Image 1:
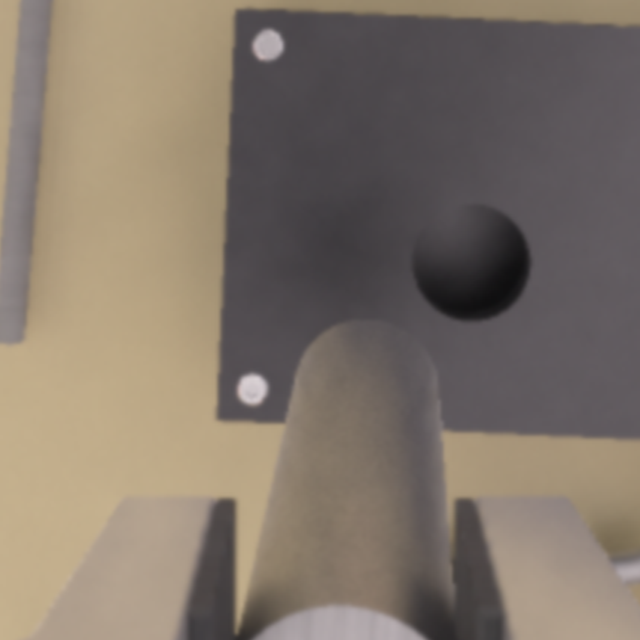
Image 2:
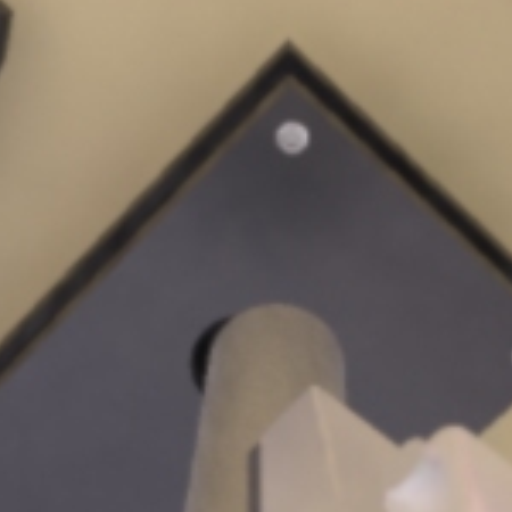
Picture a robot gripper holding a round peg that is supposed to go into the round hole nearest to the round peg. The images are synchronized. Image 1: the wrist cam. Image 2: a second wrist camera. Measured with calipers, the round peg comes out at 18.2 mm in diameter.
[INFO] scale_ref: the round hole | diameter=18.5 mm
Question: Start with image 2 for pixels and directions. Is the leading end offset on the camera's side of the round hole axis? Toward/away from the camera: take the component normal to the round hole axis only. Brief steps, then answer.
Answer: Image 2: leading end at (277, 367), round hole at (246, 364)
Image 1: leading end at (366, 389), round hole at (471, 262)
Let g be the gap along the axis, d the offset away from image 2's camera, and s the offset to the right in image 2
s ≈ 4.5 mm
In image 2 it looks 0.3 mm out along the axis: 0.45 g + 0.89 d - 0.02 s = 0.3
In image 1 it looks -18.9 mm across the axis (right is positive): 0.97 d - 0.25 s = -18.9
Solving: g = 37.1 mm, d = -18.3 mm
So: yes

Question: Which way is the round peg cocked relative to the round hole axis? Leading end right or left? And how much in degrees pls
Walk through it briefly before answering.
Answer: Leading end at (277, 367)
10 mm back along its center line: (275, 396)
If it were straight, that would be at (277, 402)
The difference has a component of 2.4 px left
At about 7.75 px/mm, that's 2.4 / 7.75 = 0.3 mm
Its tail end leans asin(0.3 / 10) = 2° that way, so its leading end points right
So: 2° right

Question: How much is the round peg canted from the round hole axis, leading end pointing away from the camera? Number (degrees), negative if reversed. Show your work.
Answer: If it were straight, the round peg would be seen about 27° from end-on
It's seen about 22° from end-on
Its tail end leans 27 - 22 = 5° towards the camera, so its leading end points away from the camera
So: +5
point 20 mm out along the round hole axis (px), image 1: (485, 292)
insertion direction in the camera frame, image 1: [0.00, 0.00, 1.00]
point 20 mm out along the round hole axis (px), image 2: (245, 424)
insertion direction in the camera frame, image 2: [-0.07, -0.50, 0.86]
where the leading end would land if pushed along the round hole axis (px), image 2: (274, 260)
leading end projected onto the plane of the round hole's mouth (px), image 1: (362, 316)

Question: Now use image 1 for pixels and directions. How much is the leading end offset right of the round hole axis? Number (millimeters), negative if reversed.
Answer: -16.9
